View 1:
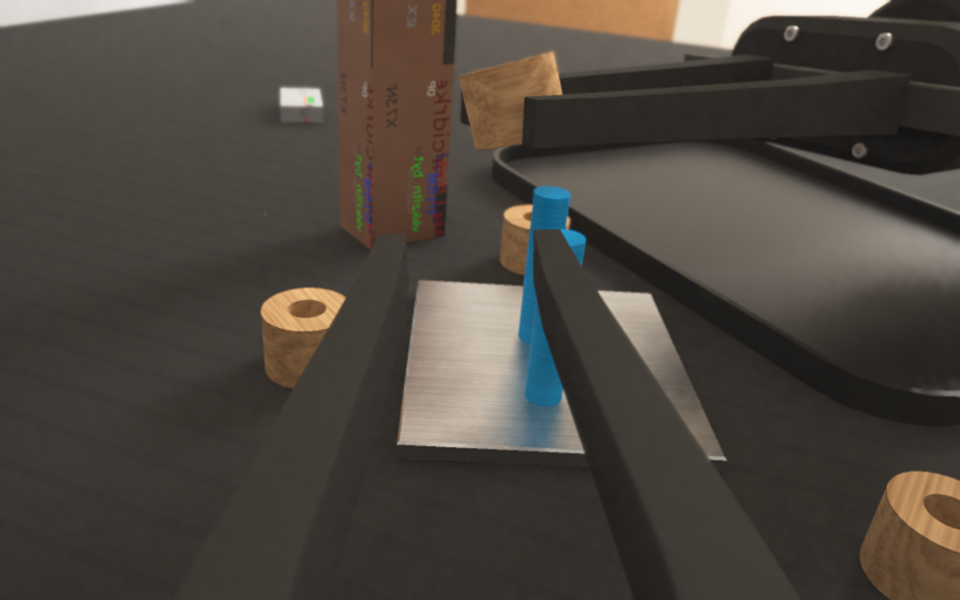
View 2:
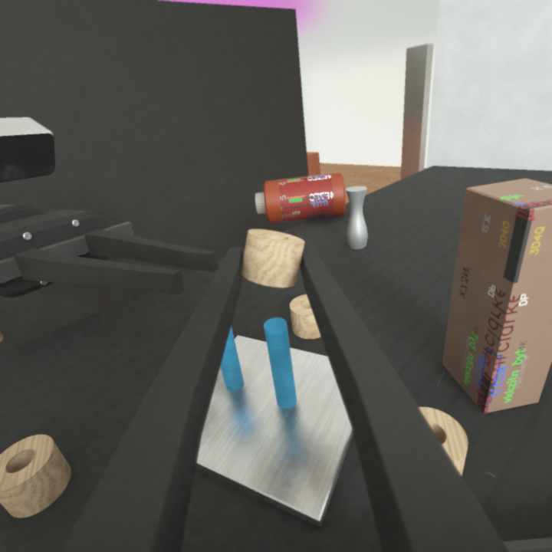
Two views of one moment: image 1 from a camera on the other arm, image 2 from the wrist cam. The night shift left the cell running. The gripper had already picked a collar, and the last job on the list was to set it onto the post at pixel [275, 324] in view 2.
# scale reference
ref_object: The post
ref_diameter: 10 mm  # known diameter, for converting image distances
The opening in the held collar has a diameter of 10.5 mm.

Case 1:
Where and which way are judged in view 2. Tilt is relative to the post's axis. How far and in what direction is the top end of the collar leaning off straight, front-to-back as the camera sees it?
9° away from the camera

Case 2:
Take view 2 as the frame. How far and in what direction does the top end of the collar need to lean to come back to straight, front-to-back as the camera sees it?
9° toward the camera

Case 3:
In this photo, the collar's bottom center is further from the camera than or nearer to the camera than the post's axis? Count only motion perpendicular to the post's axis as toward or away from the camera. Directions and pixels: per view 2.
Further

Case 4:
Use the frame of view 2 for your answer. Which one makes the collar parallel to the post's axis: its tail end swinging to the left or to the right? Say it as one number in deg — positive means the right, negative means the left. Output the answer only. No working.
-19

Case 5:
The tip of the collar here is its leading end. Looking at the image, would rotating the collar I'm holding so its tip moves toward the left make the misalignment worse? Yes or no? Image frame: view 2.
Yes
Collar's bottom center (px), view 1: (522, 137)
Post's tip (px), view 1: (552, 192)
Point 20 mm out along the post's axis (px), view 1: (561, 120)
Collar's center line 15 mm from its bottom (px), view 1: (508, 78)
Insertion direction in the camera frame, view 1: [-0.07, 0.88, 0.47]
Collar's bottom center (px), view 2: (268, 277)
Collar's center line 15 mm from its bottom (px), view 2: (274, 244)
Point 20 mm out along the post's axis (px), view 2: (268, 283)
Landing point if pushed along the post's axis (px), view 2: (273, 309)
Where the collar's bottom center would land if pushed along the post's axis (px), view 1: (516, 198)

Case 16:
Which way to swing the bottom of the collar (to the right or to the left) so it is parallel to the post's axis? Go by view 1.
Left

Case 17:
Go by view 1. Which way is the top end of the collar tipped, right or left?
It's tipped left.
